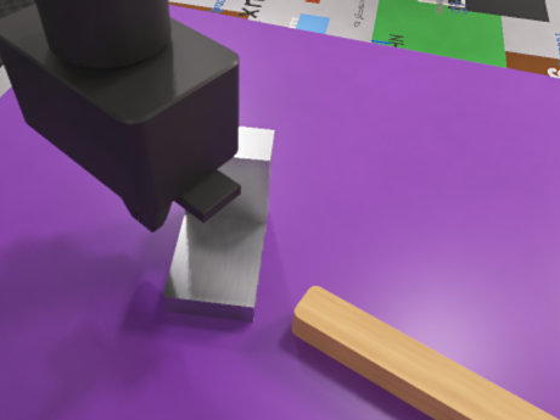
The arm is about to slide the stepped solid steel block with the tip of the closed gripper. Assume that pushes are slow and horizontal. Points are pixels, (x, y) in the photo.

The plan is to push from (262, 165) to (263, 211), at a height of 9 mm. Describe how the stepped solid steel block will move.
It slides, and turns clockwise by about 25° (seen from above).

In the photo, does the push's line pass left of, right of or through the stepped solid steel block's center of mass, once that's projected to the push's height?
Right of it

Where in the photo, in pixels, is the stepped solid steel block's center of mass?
(224, 212)

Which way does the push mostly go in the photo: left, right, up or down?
down
